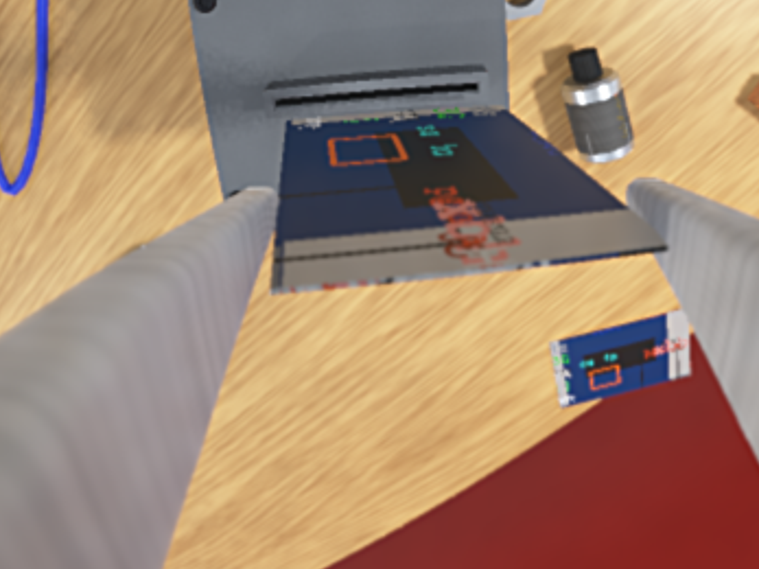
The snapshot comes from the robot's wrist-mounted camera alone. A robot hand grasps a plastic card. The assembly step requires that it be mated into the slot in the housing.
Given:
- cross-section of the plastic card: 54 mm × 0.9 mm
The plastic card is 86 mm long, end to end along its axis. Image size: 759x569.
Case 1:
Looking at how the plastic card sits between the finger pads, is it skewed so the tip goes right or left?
Left
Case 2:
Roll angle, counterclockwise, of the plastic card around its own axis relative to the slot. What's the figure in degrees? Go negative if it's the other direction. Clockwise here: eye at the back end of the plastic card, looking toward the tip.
-3
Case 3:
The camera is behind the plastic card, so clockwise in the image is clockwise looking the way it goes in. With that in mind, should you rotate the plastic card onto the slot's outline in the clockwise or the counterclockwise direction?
Rotate it in the counterclockwise direction.
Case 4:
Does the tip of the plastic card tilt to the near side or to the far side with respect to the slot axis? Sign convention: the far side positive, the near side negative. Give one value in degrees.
4
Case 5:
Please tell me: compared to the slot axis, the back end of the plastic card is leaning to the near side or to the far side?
Near side
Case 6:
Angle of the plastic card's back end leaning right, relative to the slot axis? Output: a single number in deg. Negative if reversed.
8
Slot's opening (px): [375, 94]
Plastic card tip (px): [396, 113]
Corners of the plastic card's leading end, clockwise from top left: [291, 119], [496, 105], [496, 108], [292, 123]
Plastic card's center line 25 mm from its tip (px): [411, 140]
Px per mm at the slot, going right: 3.7
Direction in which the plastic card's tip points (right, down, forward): [-0.16, -0.36, 0.92]
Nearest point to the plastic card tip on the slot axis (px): [371, 110]
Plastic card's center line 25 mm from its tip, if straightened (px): [393, 146]
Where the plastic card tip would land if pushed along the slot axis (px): [397, 97]
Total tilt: 9°
